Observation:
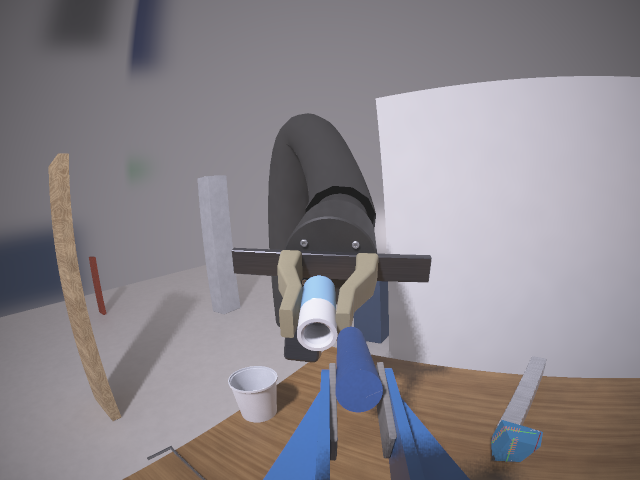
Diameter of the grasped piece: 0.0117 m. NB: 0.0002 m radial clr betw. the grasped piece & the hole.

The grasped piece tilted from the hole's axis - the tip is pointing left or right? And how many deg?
right, 1 degree
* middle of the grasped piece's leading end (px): (350, 339)

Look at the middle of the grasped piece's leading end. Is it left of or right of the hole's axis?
right

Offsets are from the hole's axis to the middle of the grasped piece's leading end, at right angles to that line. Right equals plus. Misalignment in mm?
15 mm
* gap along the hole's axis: 4 mm
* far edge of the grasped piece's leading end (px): (350, 352)
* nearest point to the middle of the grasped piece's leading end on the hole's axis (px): (316, 340)
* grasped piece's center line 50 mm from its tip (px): (356, 376)
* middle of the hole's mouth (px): (317, 335)
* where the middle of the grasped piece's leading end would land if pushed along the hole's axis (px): (350, 334)
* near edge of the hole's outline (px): (316, 324)
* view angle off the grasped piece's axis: 12 degrees
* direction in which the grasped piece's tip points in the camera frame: [0.05, 0.10, 0.99]

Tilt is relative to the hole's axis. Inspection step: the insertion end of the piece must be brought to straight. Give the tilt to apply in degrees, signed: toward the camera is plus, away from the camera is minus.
24°

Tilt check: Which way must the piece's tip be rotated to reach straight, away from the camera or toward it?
The tip must be rotated 24° toward the camera.
